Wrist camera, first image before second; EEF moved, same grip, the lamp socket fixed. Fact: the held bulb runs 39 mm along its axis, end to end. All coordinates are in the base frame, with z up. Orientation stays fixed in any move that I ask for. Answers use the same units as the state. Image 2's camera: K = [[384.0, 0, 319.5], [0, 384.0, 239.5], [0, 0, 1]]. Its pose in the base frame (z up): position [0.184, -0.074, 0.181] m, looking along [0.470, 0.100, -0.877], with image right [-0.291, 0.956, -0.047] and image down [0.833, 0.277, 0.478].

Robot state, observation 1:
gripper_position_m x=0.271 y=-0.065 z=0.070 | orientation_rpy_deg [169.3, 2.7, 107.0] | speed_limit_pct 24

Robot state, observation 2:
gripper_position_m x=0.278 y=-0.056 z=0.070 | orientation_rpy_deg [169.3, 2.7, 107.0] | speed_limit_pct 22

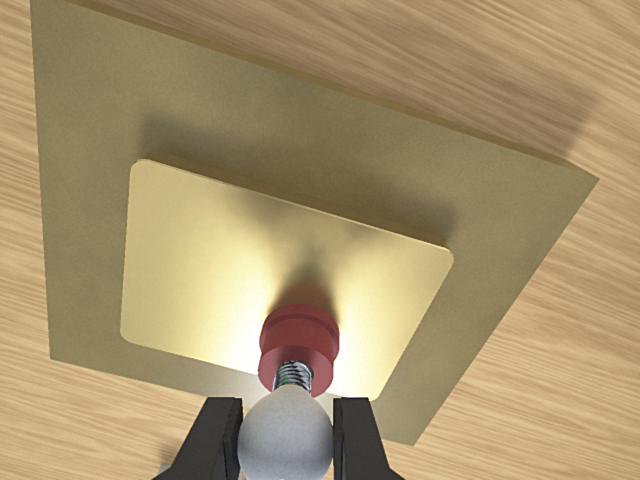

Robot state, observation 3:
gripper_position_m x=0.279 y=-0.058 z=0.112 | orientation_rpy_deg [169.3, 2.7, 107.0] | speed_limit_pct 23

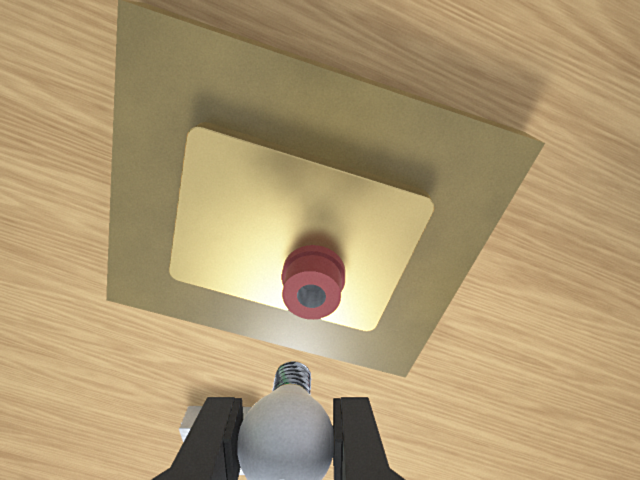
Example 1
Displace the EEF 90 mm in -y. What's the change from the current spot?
x=0.000 y=-0.090 z=0.000
